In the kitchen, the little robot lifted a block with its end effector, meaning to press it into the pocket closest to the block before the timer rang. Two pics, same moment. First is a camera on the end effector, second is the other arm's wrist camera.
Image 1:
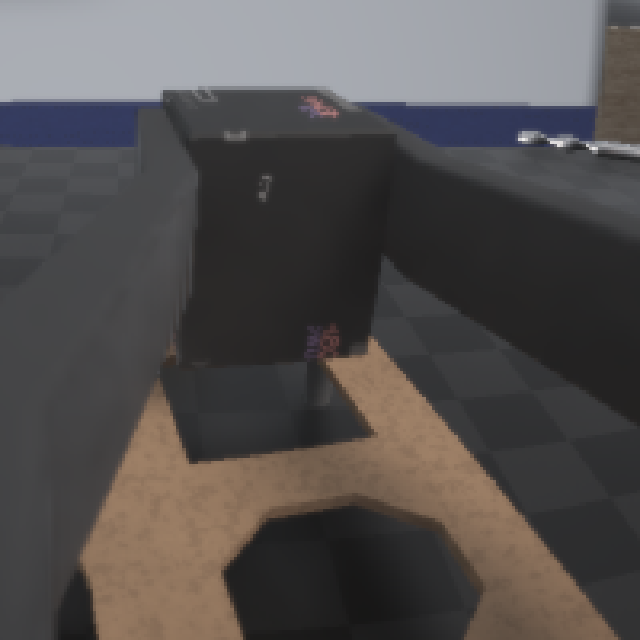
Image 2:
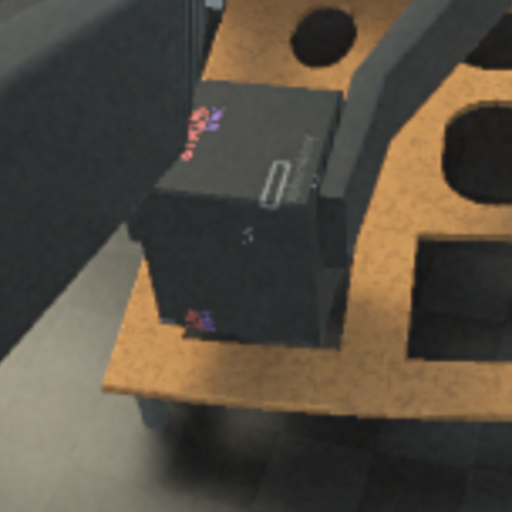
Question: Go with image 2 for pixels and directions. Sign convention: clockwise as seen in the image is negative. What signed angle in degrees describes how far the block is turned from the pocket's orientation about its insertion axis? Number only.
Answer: -4
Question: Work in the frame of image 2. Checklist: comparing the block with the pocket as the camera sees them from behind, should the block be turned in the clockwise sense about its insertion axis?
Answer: No
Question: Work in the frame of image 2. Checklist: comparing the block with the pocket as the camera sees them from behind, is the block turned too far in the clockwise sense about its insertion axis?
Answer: Yes
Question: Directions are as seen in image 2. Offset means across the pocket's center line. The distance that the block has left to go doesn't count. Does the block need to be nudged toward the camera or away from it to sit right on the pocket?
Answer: Away from it
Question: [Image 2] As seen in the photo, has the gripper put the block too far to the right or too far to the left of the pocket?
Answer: It has put it too far to the left.
